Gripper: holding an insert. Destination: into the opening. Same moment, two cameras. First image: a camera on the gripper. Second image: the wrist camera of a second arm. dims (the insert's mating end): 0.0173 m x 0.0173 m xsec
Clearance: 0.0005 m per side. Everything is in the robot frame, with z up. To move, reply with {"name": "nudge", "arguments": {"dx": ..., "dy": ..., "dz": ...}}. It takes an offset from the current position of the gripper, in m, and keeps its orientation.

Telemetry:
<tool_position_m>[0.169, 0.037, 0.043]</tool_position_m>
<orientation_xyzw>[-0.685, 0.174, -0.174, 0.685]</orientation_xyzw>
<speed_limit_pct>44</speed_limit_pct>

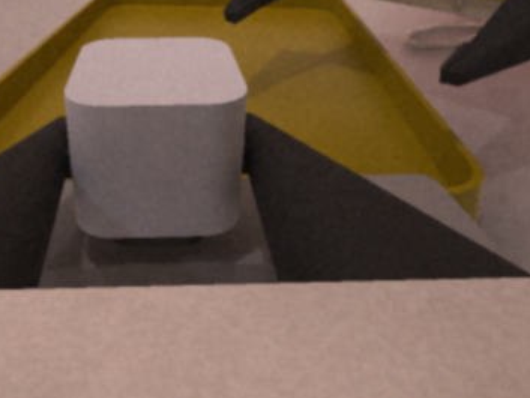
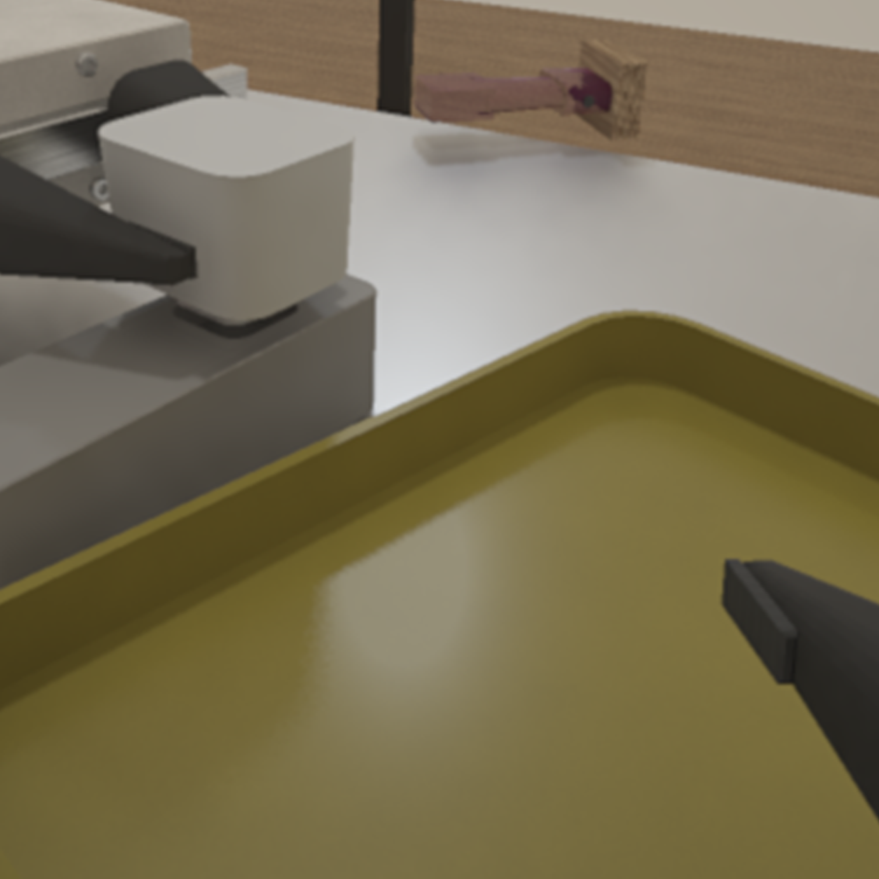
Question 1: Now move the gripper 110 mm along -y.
{"name": "nudge", "arguments": {"dx": 0.000, "dy": -0.110, "dz": 0.000}}
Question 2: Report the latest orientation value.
[-0.685, 0.174, -0.174, 0.685]
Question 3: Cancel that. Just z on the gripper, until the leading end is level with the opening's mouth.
{"name": "nudge", "arguments": {"dx": 0.000, "dy": 0.000, "dz": -0.002}}
